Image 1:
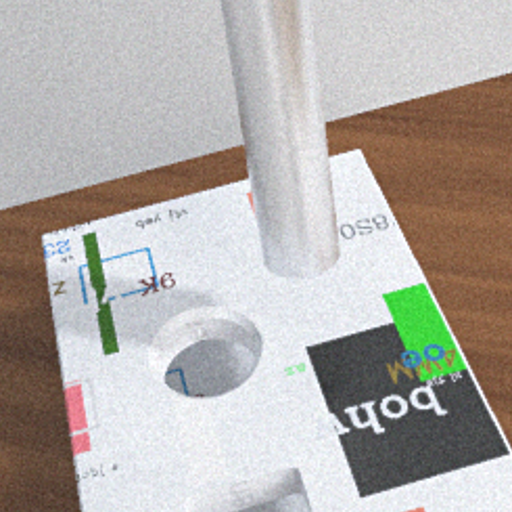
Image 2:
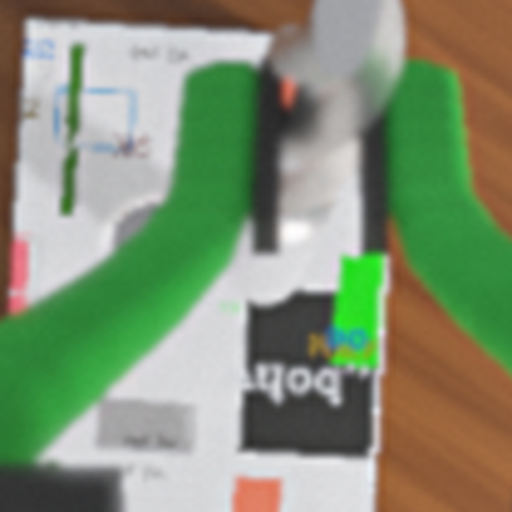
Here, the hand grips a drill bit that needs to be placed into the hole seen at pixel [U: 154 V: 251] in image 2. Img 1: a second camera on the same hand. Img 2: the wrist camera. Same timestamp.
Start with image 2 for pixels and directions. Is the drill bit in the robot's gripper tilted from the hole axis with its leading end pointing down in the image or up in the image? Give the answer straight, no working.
down
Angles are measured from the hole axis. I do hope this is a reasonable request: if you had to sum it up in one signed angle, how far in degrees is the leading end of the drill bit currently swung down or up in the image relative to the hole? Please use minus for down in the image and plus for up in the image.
-11°
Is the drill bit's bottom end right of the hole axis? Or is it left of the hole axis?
right
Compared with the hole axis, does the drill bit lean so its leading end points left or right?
left
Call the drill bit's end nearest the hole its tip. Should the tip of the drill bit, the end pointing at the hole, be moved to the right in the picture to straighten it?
Yes
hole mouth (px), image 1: (204, 351)
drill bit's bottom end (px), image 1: (302, 260)
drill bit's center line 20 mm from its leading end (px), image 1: (282, 121)
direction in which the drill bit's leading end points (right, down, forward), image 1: [0.16, 0.90, 0.41]
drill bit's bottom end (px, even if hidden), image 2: (263, 264)
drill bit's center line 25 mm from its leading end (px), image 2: (274, 231)
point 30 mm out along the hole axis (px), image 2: (137, 260)
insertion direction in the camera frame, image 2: [-0.03, 0.06, 1.00]
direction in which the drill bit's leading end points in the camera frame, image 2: [-0.08, 0.25, 0.96]
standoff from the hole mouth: 12.0 mm
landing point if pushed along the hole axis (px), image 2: (263, 261)
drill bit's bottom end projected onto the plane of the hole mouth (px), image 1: (312, 323)
